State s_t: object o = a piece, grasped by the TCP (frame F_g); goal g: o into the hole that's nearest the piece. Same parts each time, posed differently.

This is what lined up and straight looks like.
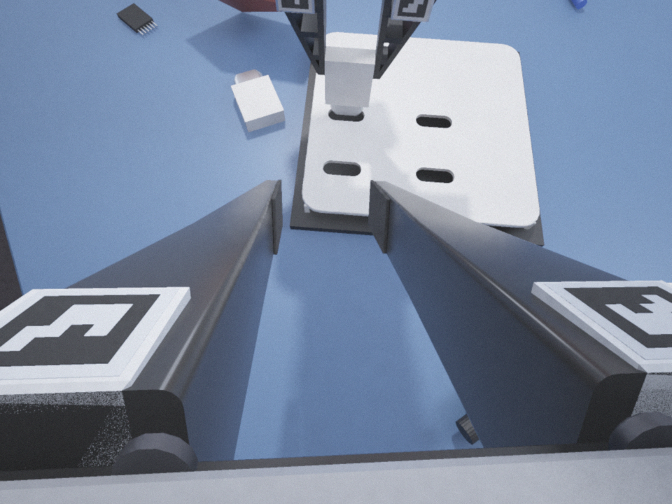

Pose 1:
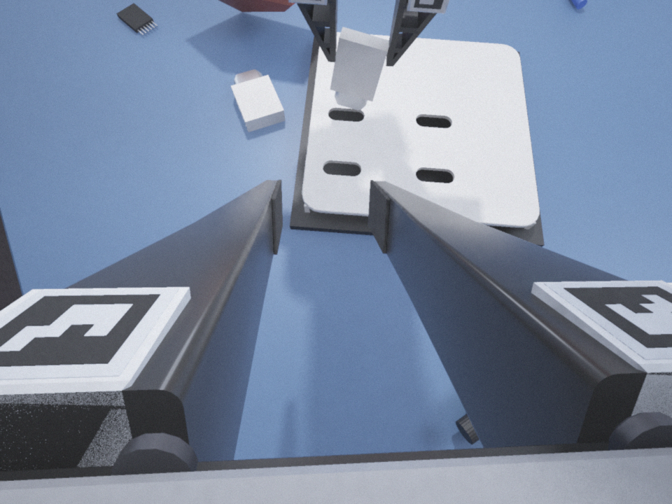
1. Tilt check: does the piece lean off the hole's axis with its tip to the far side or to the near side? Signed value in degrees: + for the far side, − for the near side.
-8.8
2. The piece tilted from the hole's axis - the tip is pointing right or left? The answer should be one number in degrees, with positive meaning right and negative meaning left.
-7.6
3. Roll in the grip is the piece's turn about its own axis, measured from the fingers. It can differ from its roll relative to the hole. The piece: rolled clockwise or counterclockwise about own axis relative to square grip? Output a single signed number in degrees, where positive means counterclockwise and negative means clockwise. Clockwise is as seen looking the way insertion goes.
-7.8
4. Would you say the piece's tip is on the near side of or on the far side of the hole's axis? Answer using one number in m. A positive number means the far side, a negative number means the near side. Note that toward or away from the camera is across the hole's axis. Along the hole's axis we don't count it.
0.0019

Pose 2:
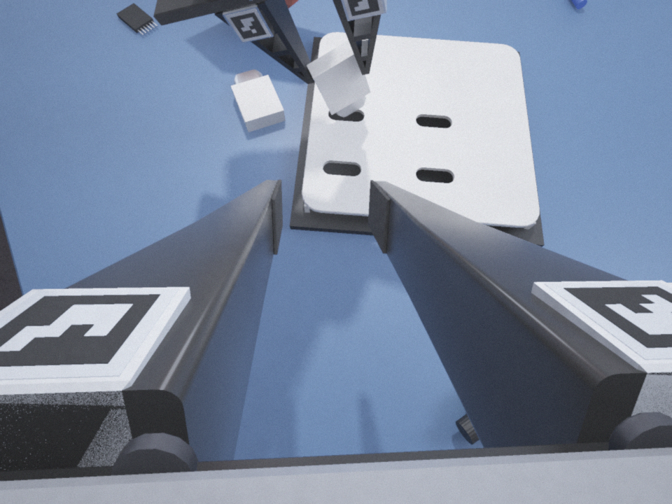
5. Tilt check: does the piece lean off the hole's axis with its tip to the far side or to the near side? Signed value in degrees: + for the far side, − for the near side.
5.7
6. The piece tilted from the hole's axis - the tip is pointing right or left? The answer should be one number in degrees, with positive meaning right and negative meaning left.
17.8
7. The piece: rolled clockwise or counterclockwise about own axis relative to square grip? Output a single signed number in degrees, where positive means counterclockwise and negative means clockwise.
27.0
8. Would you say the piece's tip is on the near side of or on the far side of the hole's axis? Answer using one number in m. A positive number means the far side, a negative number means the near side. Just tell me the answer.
0.0005

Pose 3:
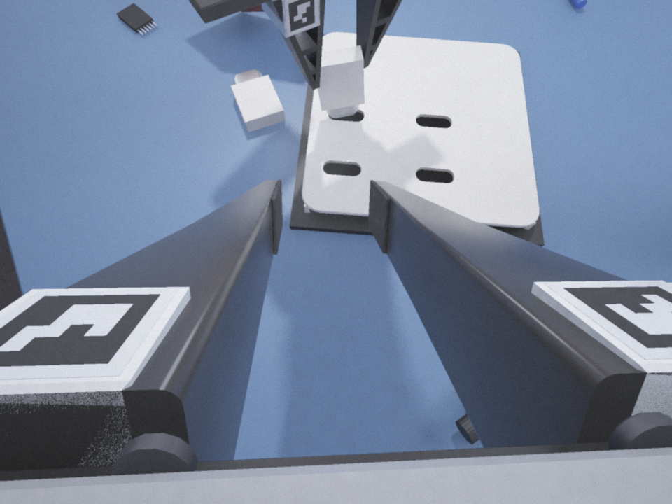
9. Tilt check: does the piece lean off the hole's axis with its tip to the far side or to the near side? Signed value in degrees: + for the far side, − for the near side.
-0.2
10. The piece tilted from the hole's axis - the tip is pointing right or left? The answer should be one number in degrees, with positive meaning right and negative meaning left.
6.4
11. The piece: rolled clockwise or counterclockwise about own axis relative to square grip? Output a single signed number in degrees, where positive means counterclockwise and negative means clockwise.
-24.3
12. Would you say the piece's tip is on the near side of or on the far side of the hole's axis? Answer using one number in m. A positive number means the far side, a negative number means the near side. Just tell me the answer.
-0.0008

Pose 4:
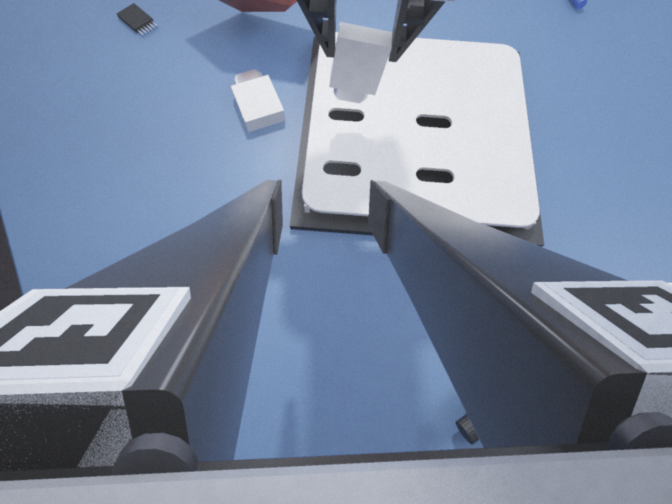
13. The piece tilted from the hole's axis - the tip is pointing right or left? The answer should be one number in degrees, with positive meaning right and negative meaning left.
-7.9
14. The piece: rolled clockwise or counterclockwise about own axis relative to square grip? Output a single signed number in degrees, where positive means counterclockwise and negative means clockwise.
0.0
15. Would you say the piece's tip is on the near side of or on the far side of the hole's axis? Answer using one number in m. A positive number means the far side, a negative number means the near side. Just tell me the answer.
-0.0043

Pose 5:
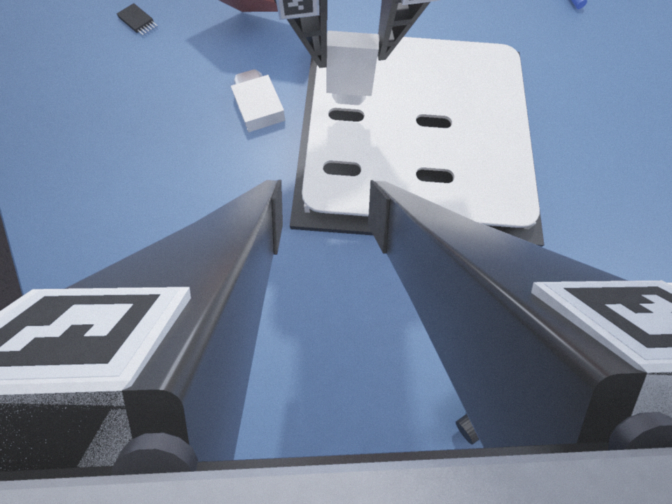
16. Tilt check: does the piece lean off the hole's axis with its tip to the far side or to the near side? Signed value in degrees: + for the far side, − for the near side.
0.0
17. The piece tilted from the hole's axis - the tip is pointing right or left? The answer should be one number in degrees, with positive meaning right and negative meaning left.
0.1
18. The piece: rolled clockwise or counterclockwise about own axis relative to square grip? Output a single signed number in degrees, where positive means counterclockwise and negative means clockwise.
-13.0
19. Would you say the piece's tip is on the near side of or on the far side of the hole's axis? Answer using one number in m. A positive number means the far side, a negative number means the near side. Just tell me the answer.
-0.0001

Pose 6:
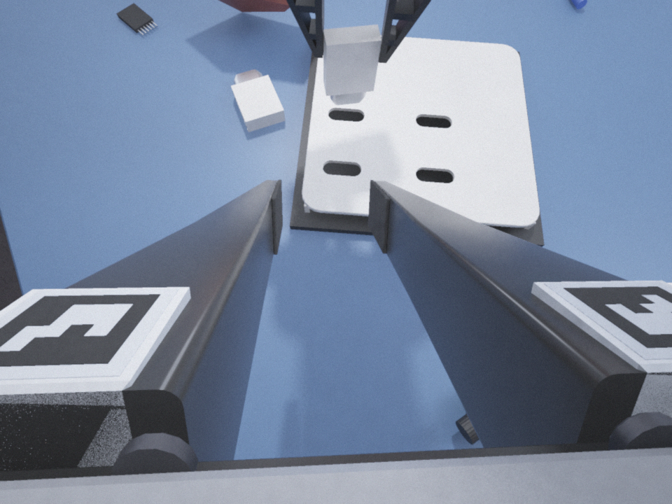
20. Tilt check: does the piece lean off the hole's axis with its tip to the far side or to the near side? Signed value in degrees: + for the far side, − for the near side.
0.0
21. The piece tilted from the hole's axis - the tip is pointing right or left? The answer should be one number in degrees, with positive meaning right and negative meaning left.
-0.5
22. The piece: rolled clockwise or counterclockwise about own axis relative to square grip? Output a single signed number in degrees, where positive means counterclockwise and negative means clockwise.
13.2
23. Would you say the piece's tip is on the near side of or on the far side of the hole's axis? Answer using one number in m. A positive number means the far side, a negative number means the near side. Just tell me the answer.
-0.0091

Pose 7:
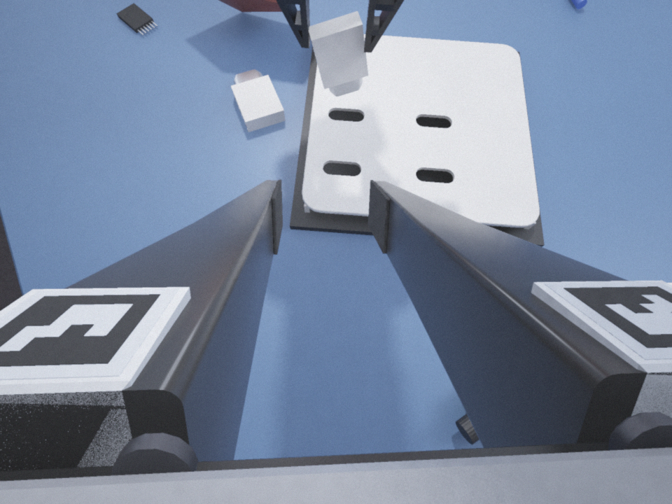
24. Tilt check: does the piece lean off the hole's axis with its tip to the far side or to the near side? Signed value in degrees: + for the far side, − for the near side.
-0.6
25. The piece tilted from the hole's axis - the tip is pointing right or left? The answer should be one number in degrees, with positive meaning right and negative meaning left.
11.0
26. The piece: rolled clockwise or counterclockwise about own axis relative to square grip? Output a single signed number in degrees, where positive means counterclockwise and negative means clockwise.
16.9
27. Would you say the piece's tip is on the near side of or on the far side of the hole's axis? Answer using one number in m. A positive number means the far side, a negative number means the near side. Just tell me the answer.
0.0039
